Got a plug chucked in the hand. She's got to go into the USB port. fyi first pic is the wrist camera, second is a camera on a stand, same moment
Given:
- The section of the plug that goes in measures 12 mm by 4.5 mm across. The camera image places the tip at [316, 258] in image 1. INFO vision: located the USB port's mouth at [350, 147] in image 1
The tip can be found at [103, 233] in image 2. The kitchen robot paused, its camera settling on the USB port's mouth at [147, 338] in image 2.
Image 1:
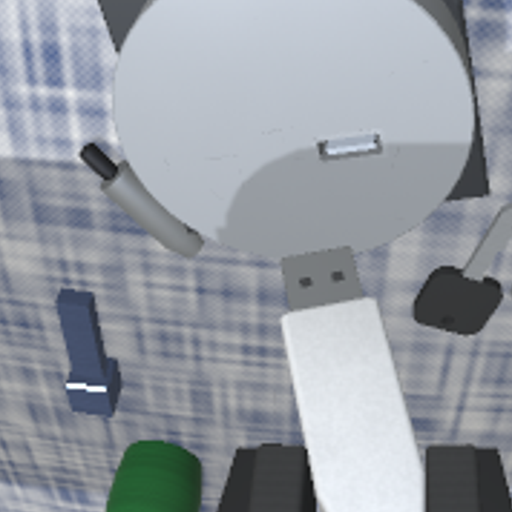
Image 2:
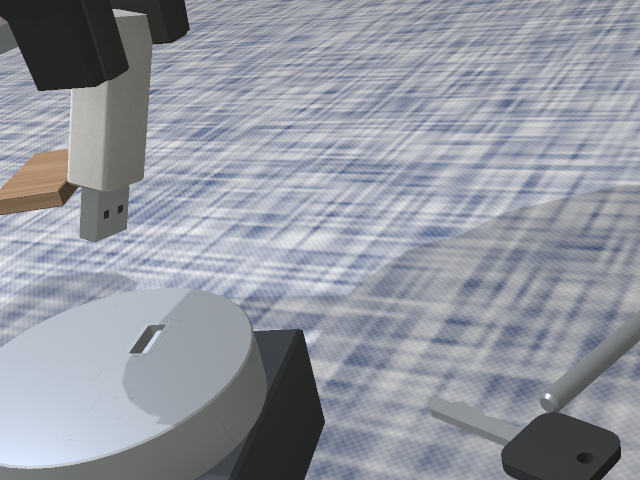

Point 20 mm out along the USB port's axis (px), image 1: [344, 213]
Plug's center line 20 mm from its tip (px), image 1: [340, 362]
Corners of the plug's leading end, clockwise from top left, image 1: [279, 257], [350, 244], [351, 259], [282, 271]
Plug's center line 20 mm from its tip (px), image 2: [108, 146]
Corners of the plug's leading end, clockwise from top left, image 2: [78, 238], [110, 225], [127, 229], [95, 242]
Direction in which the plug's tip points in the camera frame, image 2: [-0.12, 0.94, 0.32]
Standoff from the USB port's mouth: 3.1 cm
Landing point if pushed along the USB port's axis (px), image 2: [141, 349]
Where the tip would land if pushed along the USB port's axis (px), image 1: [328, 152]

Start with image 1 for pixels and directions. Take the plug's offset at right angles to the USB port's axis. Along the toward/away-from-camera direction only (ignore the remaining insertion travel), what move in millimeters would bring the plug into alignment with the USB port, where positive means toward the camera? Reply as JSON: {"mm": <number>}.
{"mm": 2}

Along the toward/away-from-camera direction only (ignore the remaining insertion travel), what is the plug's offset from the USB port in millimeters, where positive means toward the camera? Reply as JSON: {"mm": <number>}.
{"mm": -2}

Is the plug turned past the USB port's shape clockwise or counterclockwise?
clockwise

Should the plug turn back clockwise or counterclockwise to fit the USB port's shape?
counterclockwise

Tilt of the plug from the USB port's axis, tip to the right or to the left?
Left

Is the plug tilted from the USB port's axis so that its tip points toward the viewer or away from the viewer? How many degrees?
12° toward

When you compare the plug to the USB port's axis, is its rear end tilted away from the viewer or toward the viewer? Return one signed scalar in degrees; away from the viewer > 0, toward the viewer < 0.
12

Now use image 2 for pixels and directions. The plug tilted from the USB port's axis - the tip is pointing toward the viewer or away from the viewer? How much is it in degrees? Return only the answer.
1° toward
